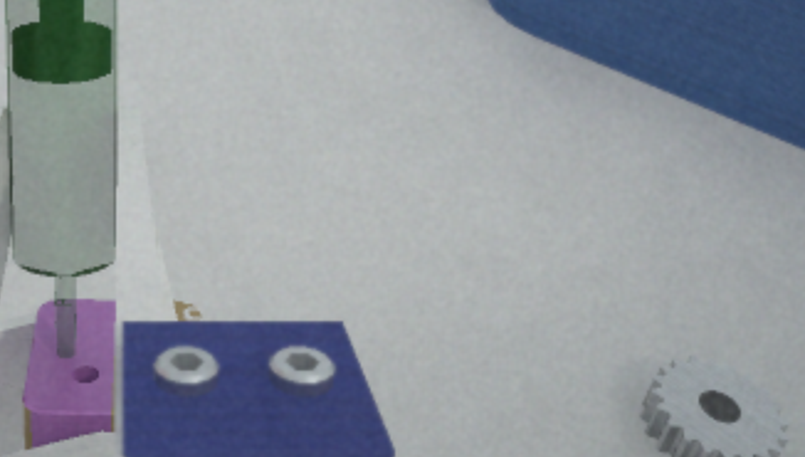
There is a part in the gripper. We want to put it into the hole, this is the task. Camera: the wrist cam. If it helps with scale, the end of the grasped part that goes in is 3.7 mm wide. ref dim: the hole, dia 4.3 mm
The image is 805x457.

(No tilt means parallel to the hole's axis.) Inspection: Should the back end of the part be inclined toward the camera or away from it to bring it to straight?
The back end should be inclined 5° toward the camera.

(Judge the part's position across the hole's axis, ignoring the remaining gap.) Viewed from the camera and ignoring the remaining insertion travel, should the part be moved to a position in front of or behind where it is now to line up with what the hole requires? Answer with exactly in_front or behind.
in_front

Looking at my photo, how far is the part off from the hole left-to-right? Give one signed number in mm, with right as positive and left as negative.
-3 mm

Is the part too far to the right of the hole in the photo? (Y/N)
N
